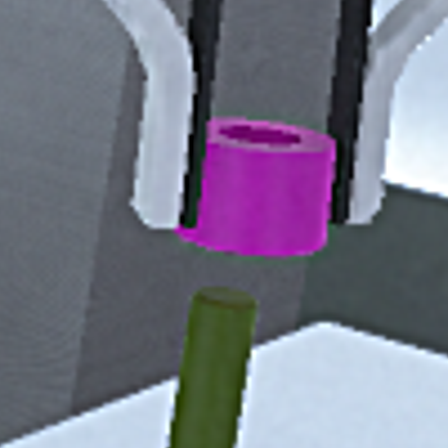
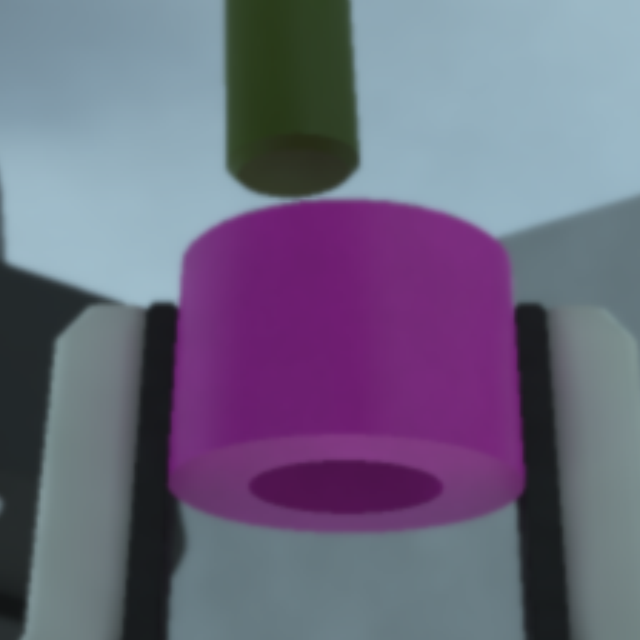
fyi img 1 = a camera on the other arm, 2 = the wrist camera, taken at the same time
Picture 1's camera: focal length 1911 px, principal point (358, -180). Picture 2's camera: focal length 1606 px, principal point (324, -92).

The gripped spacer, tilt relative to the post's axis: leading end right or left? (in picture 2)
Right

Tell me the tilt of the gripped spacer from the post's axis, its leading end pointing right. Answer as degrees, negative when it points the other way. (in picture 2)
3

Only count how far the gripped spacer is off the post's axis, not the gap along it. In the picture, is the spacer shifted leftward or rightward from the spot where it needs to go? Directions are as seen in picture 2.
It's shifted rightward.

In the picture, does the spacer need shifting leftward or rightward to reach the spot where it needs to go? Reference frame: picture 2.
It needs shifting leftward.

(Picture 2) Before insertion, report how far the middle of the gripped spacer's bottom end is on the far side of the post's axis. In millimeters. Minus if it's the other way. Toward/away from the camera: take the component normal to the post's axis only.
-2

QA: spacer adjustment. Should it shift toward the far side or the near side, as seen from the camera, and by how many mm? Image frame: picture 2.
Far side, 2 mm

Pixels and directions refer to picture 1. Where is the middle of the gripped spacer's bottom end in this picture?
(248, 236)

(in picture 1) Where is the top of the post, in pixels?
(226, 294)

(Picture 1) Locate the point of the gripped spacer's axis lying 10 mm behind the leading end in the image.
(257, 158)

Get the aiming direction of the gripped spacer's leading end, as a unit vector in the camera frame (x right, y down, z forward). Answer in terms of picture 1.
[-0.12, 0.99, 0.02]

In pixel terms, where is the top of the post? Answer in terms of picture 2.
(293, 174)

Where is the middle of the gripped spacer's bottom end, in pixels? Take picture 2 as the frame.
(346, 265)

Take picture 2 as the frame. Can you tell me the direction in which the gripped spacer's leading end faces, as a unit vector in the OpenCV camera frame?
[0.01, -0.82, 0.57]

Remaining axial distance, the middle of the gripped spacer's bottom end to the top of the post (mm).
7 mm

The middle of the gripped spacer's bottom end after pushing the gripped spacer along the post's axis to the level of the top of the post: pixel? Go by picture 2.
(340, 159)

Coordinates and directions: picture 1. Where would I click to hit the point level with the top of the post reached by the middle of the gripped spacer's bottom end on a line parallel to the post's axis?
(240, 290)

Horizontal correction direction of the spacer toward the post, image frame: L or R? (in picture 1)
L

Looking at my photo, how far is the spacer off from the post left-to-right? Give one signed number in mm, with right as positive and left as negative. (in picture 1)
+2 mm
